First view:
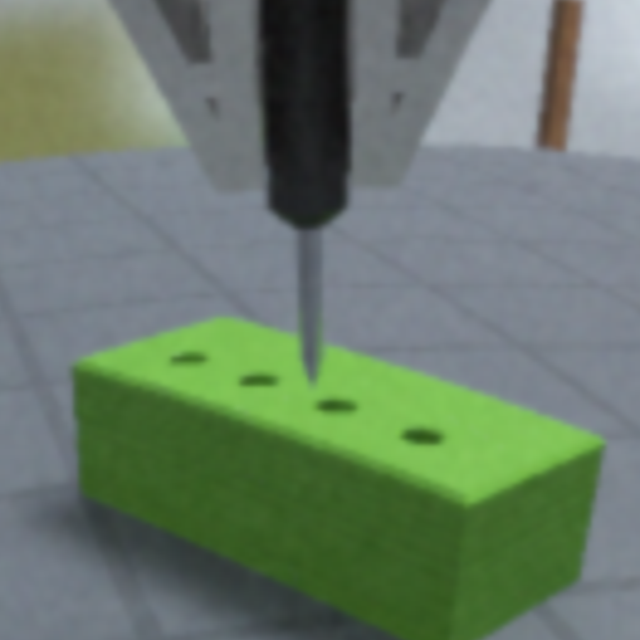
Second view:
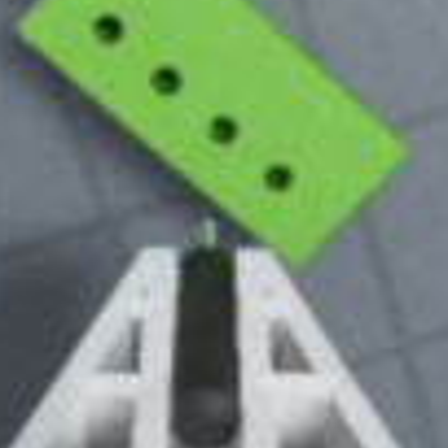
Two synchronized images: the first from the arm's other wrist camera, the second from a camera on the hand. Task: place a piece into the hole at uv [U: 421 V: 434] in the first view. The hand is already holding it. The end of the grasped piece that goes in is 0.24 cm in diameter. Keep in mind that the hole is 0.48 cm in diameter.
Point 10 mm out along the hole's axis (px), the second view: (286, 200)
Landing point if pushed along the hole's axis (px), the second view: (204, 205)
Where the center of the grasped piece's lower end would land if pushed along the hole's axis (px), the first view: (310, 445)
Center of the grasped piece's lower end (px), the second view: (206, 219)
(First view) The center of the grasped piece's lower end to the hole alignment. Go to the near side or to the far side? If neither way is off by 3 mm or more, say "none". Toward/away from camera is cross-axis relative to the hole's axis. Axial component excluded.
Far side
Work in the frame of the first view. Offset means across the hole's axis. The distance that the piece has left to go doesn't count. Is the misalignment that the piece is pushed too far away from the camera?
No
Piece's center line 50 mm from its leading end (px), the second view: (205, 384)
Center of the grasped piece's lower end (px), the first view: (313, 388)
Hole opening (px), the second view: (278, 179)
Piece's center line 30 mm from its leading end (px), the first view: (305, 96)
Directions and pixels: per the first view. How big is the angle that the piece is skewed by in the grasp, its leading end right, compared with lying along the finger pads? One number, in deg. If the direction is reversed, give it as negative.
0.0
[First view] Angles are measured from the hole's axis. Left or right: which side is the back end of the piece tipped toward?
Left
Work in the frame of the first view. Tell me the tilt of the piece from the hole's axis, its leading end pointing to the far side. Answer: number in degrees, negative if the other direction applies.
1.2
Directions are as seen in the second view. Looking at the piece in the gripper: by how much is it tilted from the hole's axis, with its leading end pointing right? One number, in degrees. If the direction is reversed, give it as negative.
3.9
